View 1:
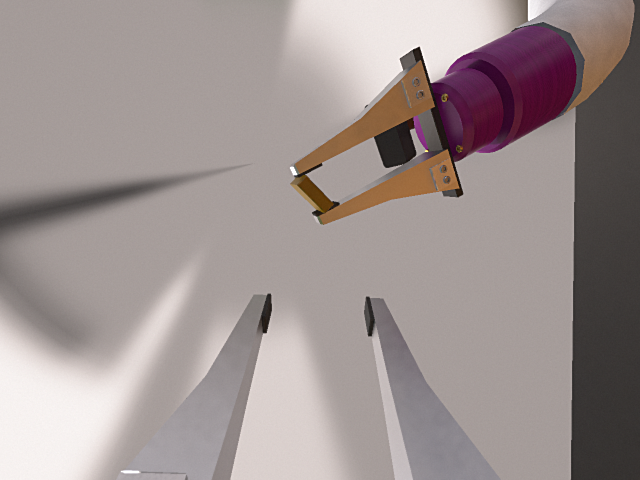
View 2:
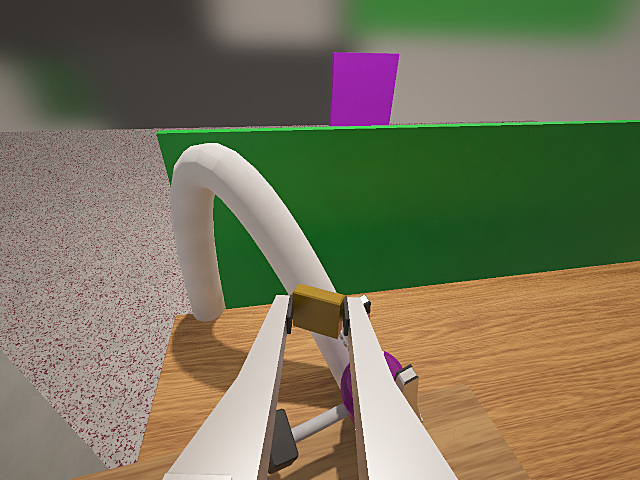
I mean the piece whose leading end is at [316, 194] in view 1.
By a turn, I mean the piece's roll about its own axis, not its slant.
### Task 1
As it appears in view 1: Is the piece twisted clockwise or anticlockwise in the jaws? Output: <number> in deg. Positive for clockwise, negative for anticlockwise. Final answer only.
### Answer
-20
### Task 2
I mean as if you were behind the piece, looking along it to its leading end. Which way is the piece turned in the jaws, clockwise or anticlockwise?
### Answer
clockwise
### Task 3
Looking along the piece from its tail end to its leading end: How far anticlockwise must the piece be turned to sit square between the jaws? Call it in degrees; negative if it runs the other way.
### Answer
20
